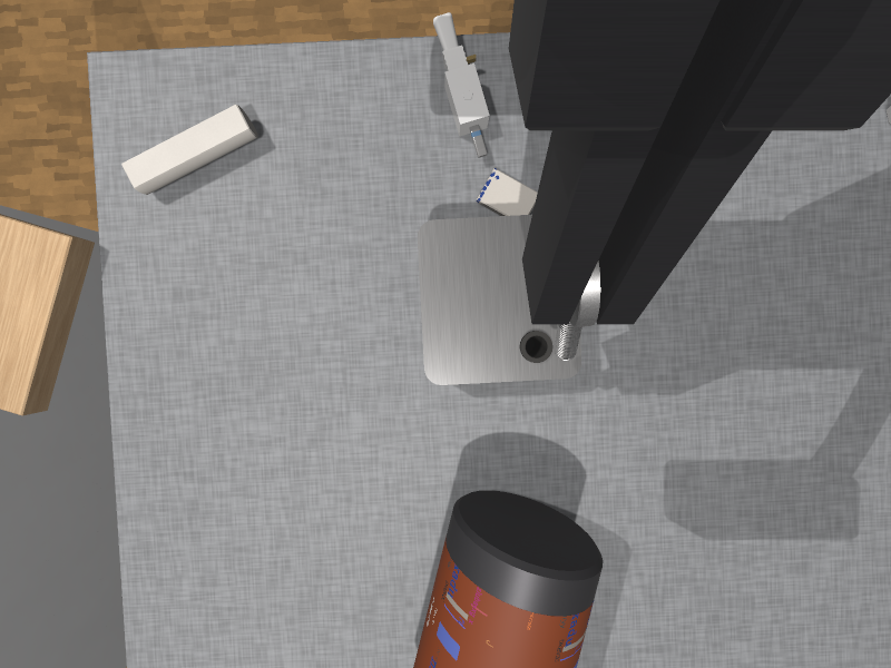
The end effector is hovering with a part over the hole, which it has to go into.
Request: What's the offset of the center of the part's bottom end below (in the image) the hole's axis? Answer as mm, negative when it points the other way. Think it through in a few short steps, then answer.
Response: Tip at (565, 351), hole at (536, 346)
Gap along the axis ≈ 18.0 mm
Pushed straight in, it lands at (551, 348)
Its miss has a component of 1.7 px toward the bottom of the picture
Scale that way ≈ 2.39 px/mm
Offset = 1.7 / 2.39 = 0.7 mm
Final answer: 0.7
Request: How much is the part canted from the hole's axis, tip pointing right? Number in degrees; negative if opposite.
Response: 10
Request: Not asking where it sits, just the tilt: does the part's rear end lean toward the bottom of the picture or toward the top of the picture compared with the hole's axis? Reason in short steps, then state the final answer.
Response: Tip at (565, 351)
20 mm back along its center line: (570, 322)
If it were straight, that would be at (584, 355)
The difference has a component of 32.5 px toward the top of the picture
At about 3.1 px/mm, that's 32.5 / 3.1 = 10.5 mm
Its rear end leans asin(10.5 / 20) = 32° that way, so its tip points toward the bottom of the picture
Final answer: up
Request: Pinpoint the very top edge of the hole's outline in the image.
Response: (536, 336)
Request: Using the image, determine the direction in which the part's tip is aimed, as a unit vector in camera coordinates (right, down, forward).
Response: [0.18, 0.51, 0.84]
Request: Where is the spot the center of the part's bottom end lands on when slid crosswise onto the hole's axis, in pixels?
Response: (548, 349)
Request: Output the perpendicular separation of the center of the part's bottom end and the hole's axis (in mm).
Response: 6.3 mm
